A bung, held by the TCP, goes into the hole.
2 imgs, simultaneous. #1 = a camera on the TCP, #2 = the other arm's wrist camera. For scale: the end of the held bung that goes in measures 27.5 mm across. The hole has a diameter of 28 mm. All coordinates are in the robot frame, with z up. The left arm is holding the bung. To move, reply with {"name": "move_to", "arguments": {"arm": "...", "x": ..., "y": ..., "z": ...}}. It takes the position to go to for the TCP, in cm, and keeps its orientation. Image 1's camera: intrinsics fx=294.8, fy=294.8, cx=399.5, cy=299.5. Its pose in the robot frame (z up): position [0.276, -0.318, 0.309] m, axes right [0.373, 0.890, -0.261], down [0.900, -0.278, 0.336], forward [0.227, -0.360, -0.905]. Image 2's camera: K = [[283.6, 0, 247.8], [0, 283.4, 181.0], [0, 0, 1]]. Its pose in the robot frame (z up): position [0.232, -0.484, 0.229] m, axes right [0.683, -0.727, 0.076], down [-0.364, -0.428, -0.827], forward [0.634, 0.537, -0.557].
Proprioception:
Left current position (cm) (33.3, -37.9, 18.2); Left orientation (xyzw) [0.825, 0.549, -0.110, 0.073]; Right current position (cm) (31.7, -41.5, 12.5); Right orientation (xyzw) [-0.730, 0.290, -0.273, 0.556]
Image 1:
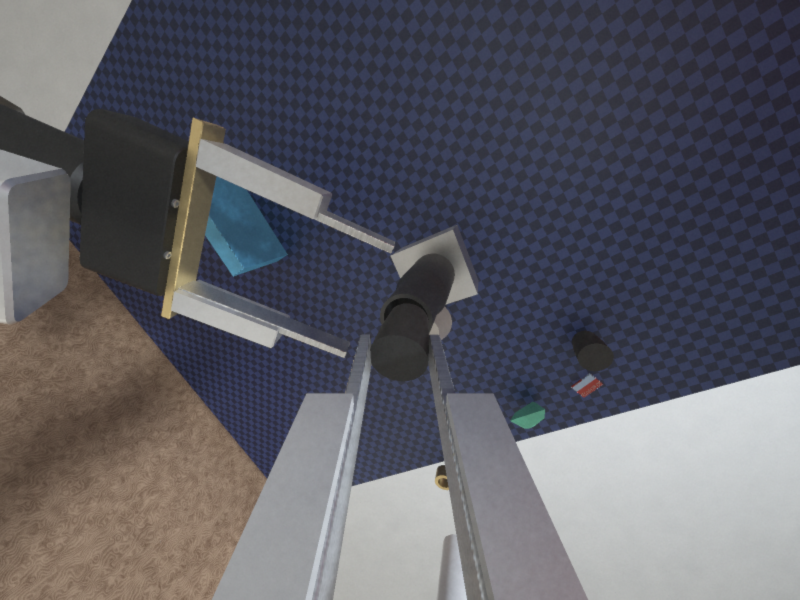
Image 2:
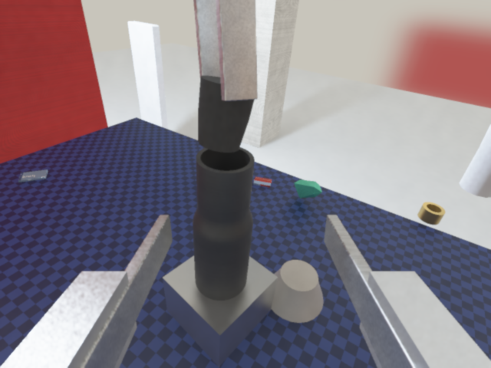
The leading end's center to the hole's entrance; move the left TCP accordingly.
{"name": "move_to", "arguments": {"arm": "left", "x": 33.4, "y": -38.3, "z": 17.5}}
